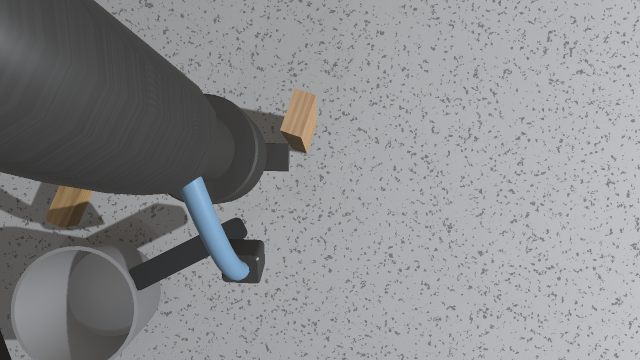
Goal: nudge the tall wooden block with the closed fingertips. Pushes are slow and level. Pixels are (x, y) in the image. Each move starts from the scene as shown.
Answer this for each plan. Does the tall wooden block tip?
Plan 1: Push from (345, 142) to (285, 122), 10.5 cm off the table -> Yes.
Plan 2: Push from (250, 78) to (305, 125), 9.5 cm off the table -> Yes.
